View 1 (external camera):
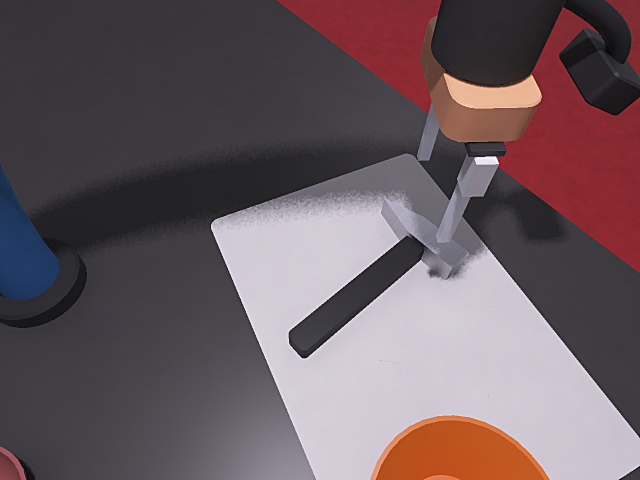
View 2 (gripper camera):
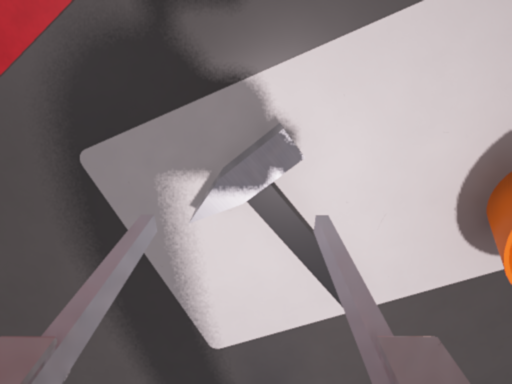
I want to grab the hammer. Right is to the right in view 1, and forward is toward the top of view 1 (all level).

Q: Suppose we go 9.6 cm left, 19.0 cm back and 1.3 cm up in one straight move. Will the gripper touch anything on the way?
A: No
